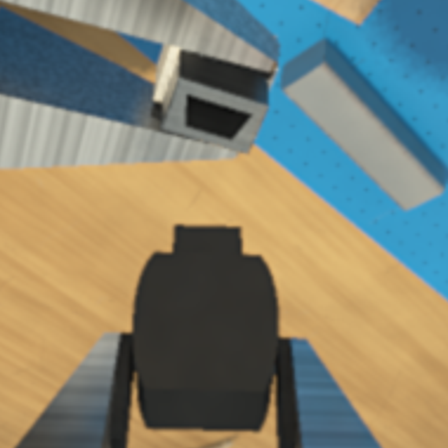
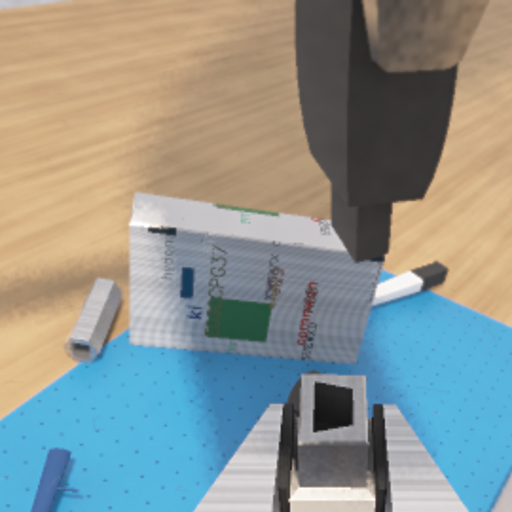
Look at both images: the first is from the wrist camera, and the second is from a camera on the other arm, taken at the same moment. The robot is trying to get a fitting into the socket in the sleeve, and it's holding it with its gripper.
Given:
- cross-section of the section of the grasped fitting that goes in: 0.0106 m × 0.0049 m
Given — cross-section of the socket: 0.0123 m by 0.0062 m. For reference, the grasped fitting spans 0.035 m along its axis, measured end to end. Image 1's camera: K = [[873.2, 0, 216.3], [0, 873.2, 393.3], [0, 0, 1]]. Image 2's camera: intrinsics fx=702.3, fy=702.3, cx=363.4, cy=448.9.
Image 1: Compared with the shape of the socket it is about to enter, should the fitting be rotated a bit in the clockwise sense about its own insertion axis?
Yes

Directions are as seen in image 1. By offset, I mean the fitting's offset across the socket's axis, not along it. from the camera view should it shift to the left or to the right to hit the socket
to the right

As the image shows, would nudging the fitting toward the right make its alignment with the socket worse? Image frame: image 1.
No

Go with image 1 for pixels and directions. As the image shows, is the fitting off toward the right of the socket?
No

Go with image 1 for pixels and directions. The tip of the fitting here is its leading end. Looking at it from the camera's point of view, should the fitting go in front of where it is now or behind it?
front
